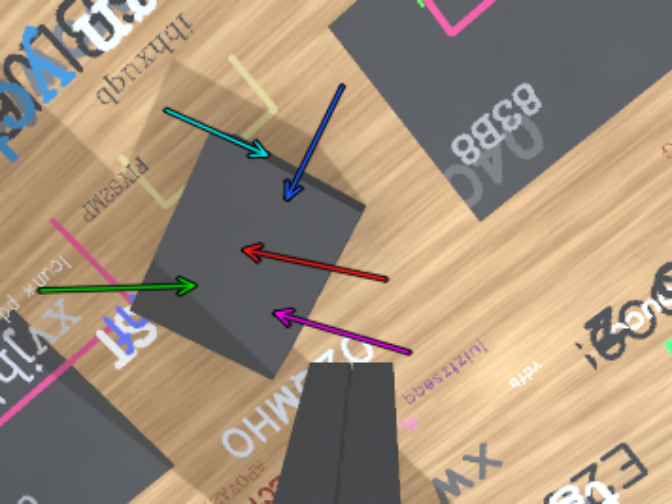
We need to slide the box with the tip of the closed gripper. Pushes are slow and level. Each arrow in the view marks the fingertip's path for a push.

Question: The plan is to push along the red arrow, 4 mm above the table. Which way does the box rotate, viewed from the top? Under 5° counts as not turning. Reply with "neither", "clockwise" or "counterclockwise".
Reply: neither
